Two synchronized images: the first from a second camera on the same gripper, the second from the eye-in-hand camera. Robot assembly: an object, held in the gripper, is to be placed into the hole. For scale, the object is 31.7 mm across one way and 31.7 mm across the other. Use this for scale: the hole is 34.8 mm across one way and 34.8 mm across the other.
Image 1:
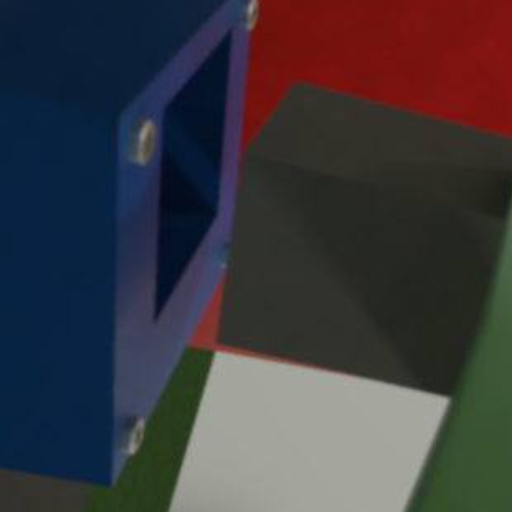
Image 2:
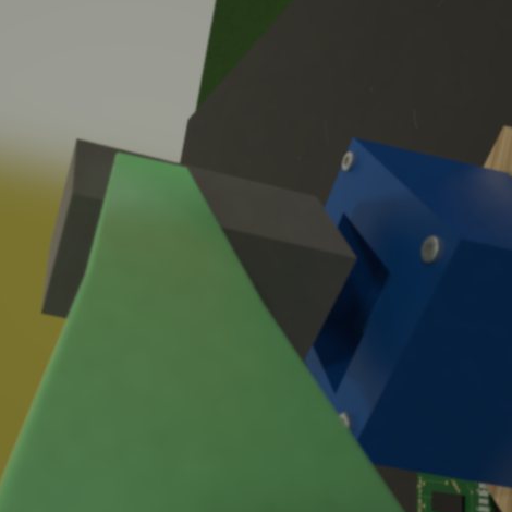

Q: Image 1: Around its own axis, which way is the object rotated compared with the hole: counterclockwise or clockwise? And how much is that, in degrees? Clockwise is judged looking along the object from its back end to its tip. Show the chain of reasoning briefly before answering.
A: Across its tip, its midline runs from (244, 291) to (271, 113)
Matched to the hole, that would run from (245, 289) to (269, 114)
So it's rolled about 3° clockwise
Final answer: Clockwise, 3°
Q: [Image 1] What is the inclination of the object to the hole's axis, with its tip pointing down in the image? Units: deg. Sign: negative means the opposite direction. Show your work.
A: Tip at (256, 206)
30 mm back along its center line: (443, 253)
If it were straight, that would be at (445, 245)
The difference has a component of 8.1 px down in the image
At about 6.27 px/mm, that's 8.1 / 6.27 = 1.3 mm
Its back end leans asin(1.3 / 30) = 2° that way, so its tip points up in the image
Final answer: -2
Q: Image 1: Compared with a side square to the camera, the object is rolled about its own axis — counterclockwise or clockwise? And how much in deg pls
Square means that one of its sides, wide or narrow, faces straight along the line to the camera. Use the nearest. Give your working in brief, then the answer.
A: Across its tip, its midline runs from (244, 291) to (271, 113)
Square to the camera, that would run from (232, 305) to (281, 108)
So it's rolled about 28° counterclockwise
Final answer: Counterclockwise, 28°
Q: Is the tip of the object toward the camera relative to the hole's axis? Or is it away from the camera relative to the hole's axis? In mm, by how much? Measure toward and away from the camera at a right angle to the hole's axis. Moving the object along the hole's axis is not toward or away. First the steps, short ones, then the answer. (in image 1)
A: Image 1: tip at (256, 206), hole at (194, 170)
Image 2: tip at (309, 277), hole at (339, 299)
Let g be the gap along the axis, d the offset away from image 1's camera, and s the offset downward in image 1
s ≈ 3.5 mm
In image 1 it looks 10.0 mm out along the axis: 0.98 g + 0.22 d = 10.0
In image 2 it looks -3.8 mm across the axis (down is positive): -0.83 d - 0.55 s = -3.8
Solving: g = 9.7 mm, d = 2.3 mm
Final answer: Away, 2.3 mm
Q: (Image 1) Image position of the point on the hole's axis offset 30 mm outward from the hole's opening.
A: (388, 210)
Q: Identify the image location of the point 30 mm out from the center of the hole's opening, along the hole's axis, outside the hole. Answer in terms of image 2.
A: (228, 276)
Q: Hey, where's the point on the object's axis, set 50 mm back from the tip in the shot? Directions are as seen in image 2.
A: (120, 235)
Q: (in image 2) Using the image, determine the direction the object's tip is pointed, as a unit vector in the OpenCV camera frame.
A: [0.97, 0.21, 0.15]
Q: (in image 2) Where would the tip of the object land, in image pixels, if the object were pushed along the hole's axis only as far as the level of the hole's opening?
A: (345, 285)
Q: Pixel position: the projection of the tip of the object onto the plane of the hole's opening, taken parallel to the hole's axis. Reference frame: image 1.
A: (193, 193)
